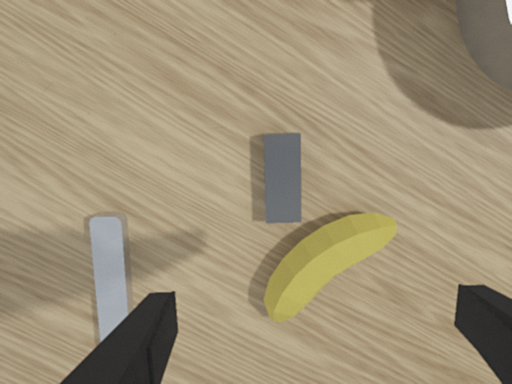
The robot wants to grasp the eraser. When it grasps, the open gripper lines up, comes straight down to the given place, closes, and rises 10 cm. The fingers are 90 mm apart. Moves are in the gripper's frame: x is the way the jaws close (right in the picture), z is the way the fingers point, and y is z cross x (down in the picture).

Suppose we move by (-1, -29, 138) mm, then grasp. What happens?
It's held firmly, and lifts cleanly.
